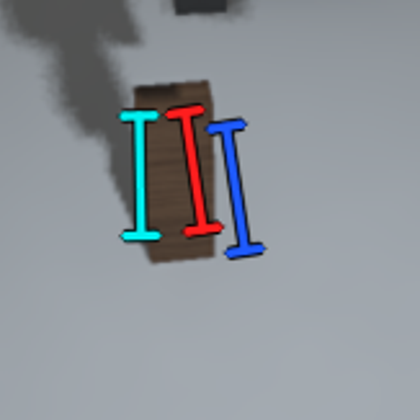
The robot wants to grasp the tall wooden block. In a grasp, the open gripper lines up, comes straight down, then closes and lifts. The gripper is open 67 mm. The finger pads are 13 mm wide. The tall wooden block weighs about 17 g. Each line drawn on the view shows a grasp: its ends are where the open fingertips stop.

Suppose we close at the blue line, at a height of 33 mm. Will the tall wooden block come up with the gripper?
No.
